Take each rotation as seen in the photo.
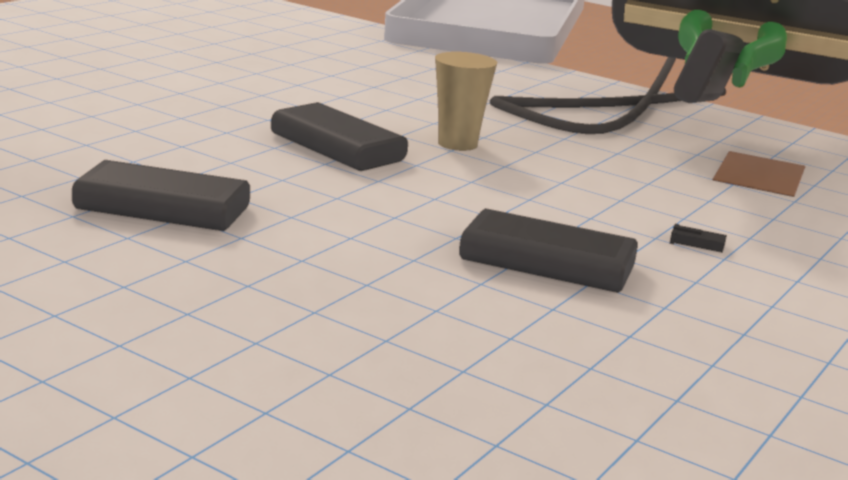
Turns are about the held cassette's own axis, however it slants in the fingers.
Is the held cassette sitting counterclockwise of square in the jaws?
no
